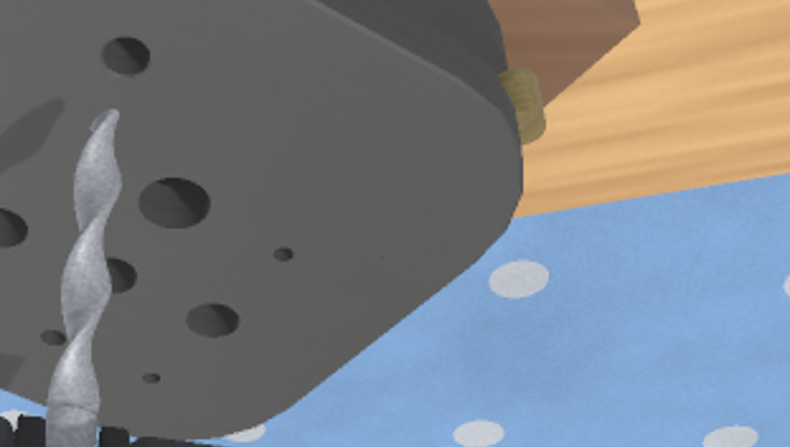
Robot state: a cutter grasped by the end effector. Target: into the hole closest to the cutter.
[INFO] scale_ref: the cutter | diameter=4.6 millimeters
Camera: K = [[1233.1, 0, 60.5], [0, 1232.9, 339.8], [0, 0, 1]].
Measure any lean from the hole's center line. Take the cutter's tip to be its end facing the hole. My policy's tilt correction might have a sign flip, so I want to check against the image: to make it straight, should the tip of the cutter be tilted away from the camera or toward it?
The tip should be tilted away from the camera.
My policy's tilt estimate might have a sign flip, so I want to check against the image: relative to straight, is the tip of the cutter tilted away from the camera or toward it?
The tip is tilted toward the camera.
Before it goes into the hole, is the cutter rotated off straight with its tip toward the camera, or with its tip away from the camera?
It's rotated with its tip toward the camera.
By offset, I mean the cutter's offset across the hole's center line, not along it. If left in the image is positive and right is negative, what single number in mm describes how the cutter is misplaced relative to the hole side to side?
+1 mm
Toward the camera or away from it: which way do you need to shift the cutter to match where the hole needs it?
Toward
